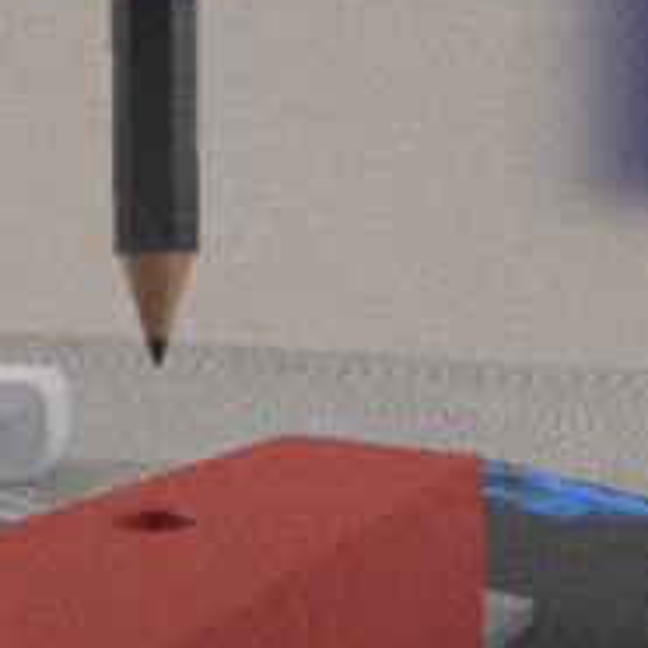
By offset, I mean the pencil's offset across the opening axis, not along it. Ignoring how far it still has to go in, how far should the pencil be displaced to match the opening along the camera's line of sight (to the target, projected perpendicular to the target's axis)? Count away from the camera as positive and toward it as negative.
+10.9 mm
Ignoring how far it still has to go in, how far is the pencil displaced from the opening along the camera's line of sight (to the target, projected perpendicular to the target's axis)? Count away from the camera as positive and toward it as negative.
-10.9 mm
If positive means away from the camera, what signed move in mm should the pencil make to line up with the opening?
+10.9 mm
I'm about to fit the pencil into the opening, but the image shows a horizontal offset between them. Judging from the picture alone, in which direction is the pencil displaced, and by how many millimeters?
Right, 0.7 mm.
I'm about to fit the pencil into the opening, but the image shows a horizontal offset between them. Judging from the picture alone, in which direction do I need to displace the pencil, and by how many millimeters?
Left, 0.7 mm.
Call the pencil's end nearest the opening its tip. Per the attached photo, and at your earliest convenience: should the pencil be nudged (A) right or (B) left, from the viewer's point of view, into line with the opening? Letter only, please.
B
